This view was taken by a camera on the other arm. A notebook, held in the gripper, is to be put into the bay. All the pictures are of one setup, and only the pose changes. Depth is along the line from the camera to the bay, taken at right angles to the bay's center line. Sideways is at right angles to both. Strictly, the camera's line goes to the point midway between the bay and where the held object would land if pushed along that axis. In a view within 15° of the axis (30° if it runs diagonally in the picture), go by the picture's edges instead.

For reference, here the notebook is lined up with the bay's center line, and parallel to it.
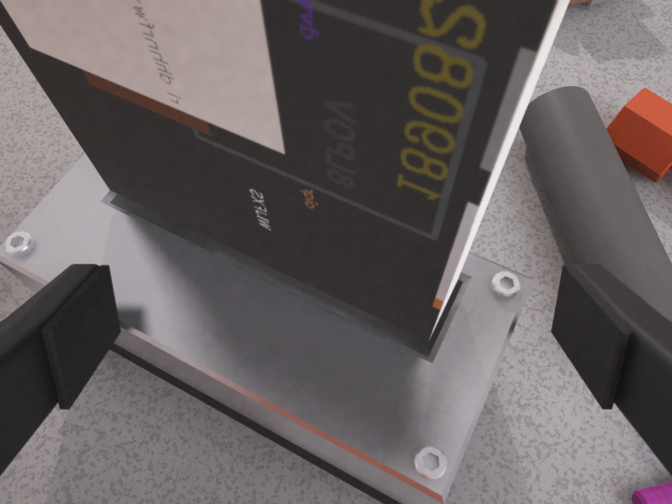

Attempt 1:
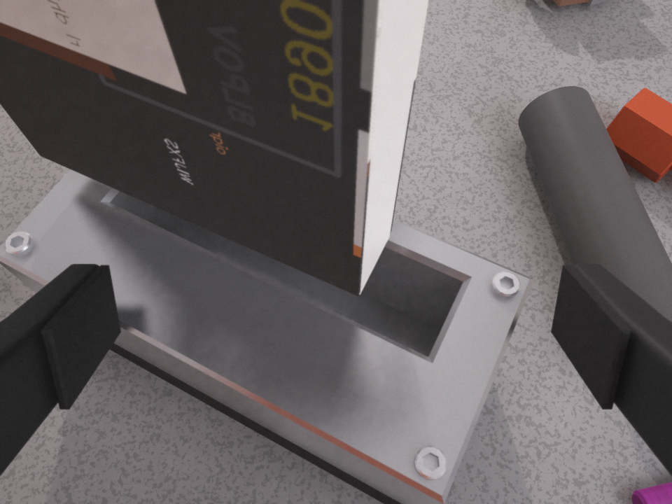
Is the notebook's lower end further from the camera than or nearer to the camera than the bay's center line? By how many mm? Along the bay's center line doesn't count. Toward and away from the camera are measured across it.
Further, 12 mm
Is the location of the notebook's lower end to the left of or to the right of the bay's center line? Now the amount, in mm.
Left, 12 mm
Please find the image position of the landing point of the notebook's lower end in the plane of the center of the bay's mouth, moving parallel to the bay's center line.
(216, 212)

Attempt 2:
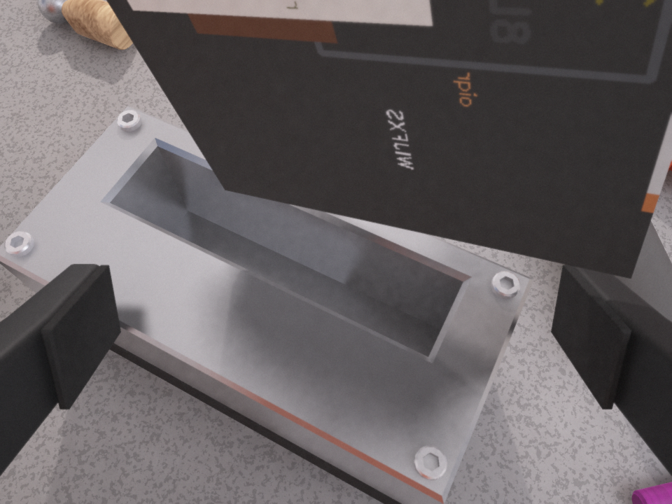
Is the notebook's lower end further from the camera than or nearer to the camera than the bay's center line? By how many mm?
Nearer, 3 mm
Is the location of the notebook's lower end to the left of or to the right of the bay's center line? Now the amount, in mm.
Right, 30 mm
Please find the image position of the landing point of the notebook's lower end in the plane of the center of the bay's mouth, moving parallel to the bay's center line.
(403, 243)

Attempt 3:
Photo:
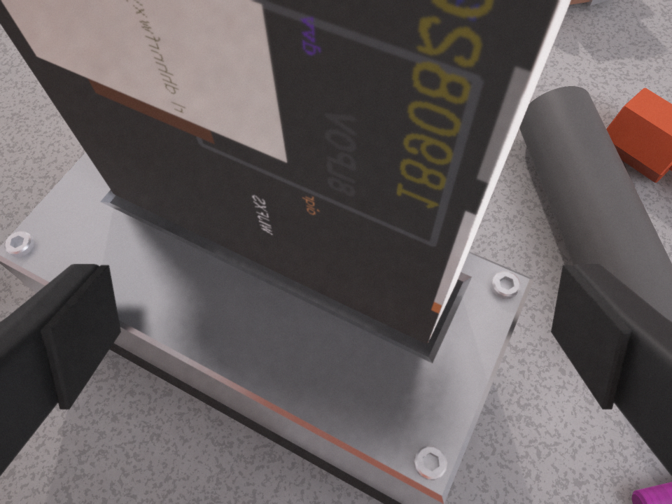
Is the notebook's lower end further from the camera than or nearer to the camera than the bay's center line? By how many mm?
0 mm
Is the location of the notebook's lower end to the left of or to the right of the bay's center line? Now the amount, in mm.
0 mm
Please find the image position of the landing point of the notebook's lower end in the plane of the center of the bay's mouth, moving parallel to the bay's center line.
(278, 236)

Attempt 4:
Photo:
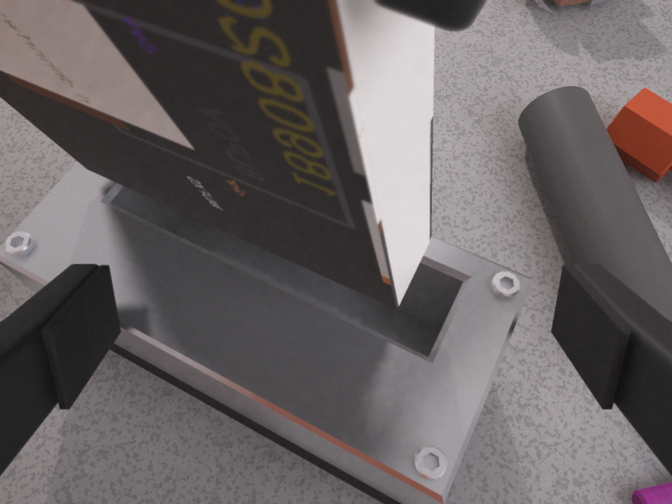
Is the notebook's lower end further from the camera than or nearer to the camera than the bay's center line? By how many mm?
Further, 7 mm
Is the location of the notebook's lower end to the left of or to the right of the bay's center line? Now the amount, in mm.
Left, 5 mm
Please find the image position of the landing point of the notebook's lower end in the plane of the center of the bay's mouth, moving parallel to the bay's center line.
(252, 218)

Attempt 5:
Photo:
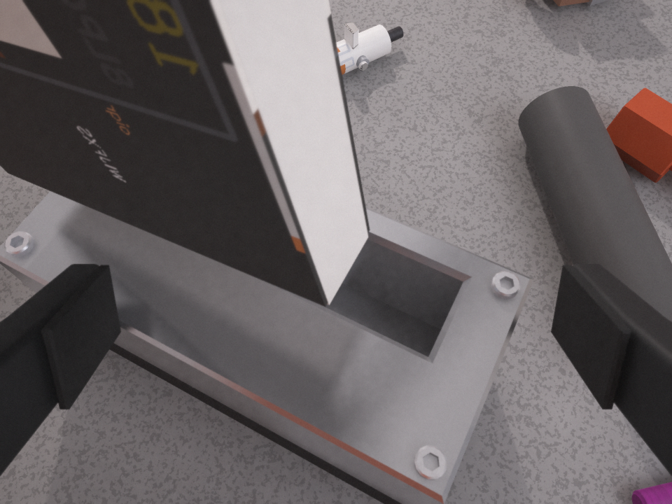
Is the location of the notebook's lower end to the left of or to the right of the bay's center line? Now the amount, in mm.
Left, 20 mm
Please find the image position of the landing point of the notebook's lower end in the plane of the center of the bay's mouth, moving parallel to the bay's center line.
(193, 242)

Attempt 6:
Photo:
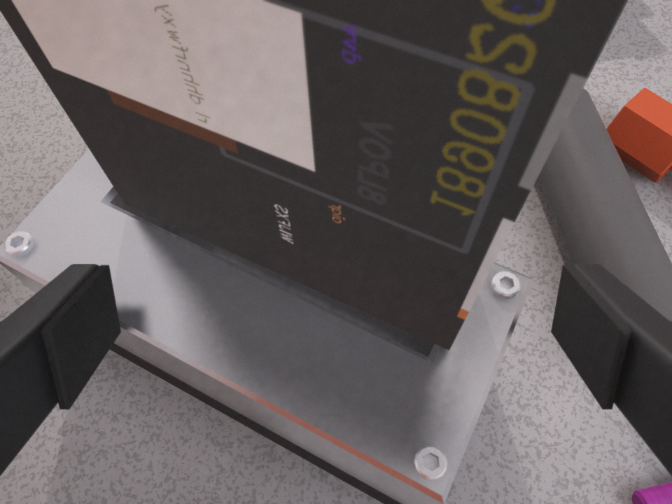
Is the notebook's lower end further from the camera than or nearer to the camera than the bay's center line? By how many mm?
Nearer, 3 mm
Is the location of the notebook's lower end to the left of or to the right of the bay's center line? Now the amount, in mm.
Right, 4 mm
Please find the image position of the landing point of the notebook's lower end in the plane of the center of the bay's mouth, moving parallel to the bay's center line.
(294, 245)

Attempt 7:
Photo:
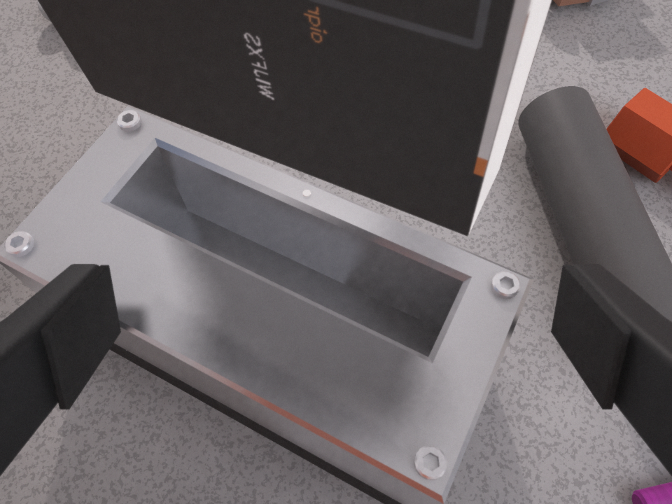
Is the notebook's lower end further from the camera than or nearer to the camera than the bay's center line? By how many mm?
Further, 9 mm
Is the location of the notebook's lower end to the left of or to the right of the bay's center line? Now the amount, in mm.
Right, 6 mm
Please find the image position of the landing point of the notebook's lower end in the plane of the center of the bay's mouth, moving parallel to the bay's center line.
(296, 203)
